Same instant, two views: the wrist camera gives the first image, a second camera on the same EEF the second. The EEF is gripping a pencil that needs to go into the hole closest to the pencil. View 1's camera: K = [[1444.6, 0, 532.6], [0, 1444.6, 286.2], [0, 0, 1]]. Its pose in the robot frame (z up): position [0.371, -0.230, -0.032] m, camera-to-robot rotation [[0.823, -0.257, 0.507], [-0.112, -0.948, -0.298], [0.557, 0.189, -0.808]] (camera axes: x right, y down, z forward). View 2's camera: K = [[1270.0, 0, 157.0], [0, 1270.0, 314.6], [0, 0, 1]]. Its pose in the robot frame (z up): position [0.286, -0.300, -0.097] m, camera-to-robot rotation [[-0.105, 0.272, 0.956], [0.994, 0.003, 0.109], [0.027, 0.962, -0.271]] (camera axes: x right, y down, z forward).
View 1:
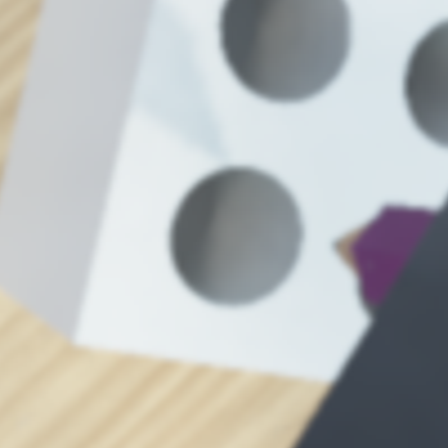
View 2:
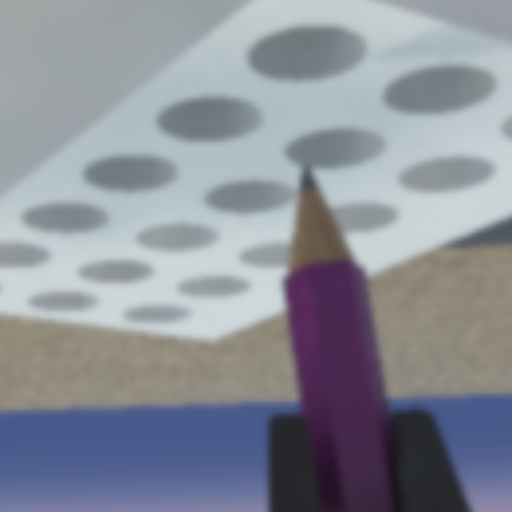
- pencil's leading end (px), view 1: (335, 245)
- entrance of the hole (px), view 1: (237, 237)
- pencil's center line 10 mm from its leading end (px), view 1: (383, 254)
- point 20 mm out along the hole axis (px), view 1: (325, 273)
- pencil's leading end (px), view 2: (305, 167)
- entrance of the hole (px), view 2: (307, 54)
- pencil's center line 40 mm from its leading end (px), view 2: (359, 495)
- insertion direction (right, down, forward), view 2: [-0.03, -0.96, 0.27]
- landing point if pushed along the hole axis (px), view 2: (299, 72)
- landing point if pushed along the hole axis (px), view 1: (280, 225)
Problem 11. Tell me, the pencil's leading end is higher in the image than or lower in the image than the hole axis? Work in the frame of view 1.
higher
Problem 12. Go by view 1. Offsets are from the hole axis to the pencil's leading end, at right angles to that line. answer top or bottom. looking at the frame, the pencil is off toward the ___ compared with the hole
top
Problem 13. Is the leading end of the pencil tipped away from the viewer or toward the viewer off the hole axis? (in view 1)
away
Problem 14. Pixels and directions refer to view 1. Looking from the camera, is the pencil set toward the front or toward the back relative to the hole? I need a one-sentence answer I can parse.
It is set toward the back.
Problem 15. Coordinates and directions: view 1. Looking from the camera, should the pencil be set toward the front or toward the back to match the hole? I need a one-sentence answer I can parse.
It should be set toward the front.
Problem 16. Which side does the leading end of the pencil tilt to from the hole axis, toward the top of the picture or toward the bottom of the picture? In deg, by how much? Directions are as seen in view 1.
down, 4°
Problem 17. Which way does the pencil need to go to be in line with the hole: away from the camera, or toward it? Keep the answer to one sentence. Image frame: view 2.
It needs to go toward the camera.
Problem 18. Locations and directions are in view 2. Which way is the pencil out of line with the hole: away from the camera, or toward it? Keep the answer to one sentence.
It is out of line away from the camera.
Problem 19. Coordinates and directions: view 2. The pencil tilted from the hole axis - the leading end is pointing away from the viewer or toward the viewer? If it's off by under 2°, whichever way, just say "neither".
neither
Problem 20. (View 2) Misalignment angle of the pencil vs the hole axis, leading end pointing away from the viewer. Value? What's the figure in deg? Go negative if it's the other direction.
-1
